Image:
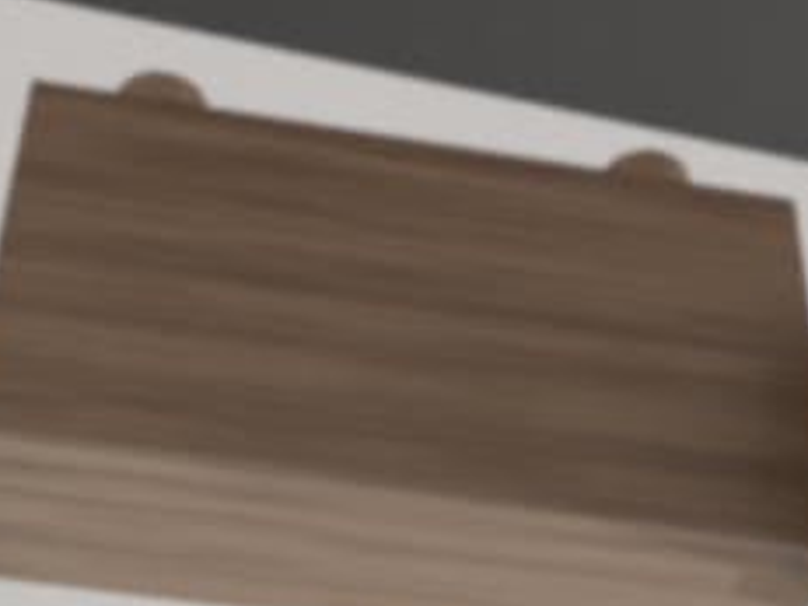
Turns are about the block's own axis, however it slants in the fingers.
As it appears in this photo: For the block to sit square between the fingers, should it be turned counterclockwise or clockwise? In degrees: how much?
counterclockwise, 12°
